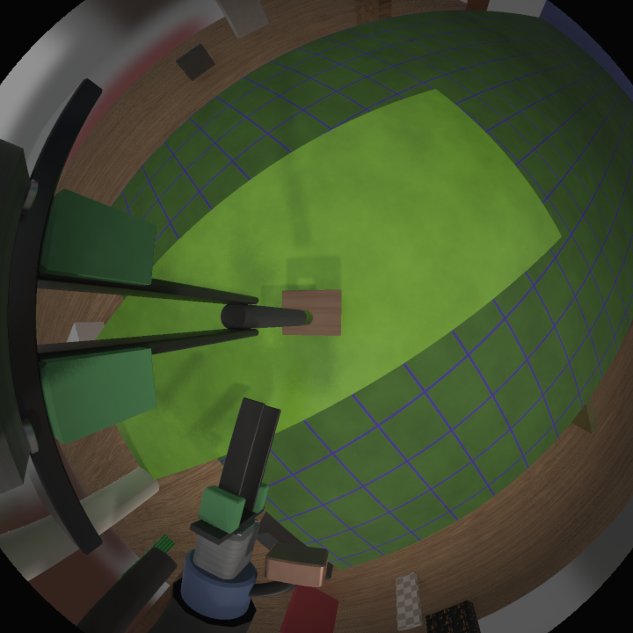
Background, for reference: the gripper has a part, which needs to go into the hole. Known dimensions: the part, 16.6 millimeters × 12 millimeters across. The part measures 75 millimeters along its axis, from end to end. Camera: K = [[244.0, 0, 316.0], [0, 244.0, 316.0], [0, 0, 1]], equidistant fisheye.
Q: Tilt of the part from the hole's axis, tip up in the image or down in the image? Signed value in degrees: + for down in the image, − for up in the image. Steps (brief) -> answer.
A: Tip at [296, 317]
50 mm back along its center line: [260, 316]
If it were straight, that would be at [273, 318]
The difference has a component of 1.3 px up in the image
At about 1.82 px/mm, that's 1.3 / 1.82 = 0.7 mm
Its tail end leans asin(0.7 / 50) = 1° that way, so its tip points down in the image
Answer: 1

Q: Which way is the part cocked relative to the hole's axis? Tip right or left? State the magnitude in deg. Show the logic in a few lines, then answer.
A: Tip at [296, 317]
50 mm back along its center line: [260, 316]
If it were straight, that would be at [273, 318]
The difference has a component of 13.1 px left
At about 1.68 px/mm, that's 13.1 / 1.68 = 7.8 mm
Its tail end leans asin(7.8 / 50) = 9° that way, so its tip points right
Answer: right, 9°
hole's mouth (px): [302, 317]
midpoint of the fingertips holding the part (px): [243, 316]
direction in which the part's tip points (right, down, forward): [0.32, 0.01, 0.95]
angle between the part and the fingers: 9°
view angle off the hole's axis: 13°

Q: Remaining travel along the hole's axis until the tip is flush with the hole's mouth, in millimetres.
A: Can't tell exactly from nearly end-on: probably 8 to 30 mm. A side view would help.
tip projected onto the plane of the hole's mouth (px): [304, 317]
